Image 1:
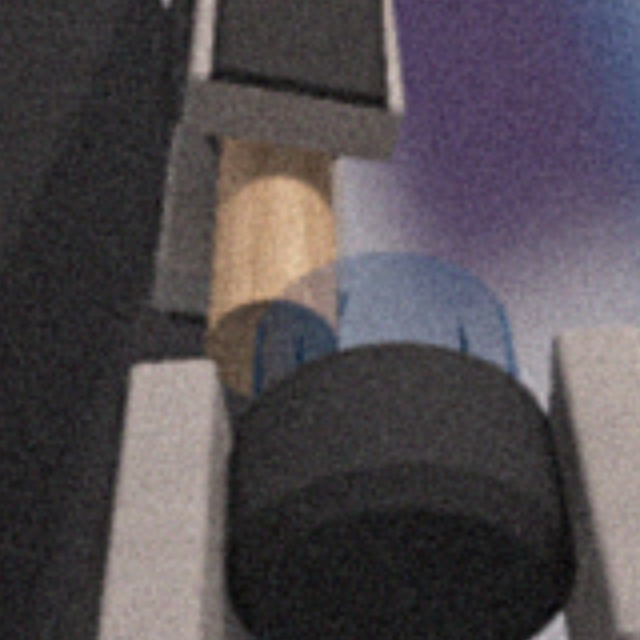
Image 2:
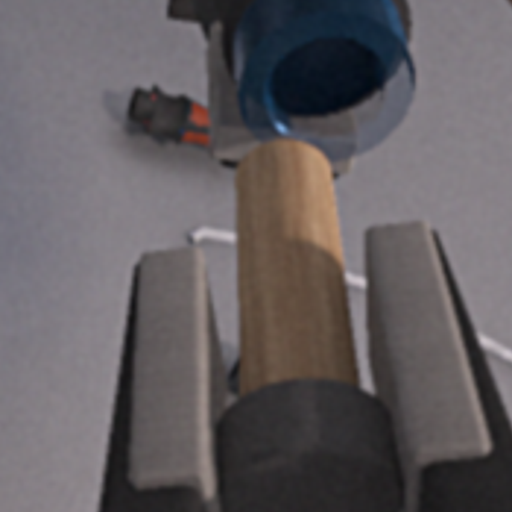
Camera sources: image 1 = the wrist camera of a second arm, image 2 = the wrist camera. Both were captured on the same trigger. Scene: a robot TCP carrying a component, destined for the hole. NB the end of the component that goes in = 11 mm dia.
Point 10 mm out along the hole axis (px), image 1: [376, 271]
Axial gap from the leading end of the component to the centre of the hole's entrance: 5 mm
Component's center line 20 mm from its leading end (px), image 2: [293, 305]
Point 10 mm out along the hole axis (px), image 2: [336, 146]
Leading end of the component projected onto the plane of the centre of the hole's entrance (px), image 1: [272, 393]
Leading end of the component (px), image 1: [272, 350]
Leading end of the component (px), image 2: [282, 179]
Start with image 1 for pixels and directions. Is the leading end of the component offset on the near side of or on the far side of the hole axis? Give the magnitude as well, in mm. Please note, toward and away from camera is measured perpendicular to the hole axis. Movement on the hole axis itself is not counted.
4 mm to the far side
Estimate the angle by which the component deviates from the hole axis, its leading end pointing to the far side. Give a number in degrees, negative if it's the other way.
-1.3
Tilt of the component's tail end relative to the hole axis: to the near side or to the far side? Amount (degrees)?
1.3 deg to the far side
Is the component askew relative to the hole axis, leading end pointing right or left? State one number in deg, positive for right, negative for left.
-0.3
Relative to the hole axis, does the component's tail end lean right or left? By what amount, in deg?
0.3 deg right
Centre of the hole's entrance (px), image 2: [326, 92]
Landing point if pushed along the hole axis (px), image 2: [279, 152]
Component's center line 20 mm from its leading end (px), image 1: [275, 210]
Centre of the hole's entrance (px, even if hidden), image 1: [382, 353]
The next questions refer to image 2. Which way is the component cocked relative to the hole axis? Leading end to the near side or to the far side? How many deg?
0.6 deg to the far side
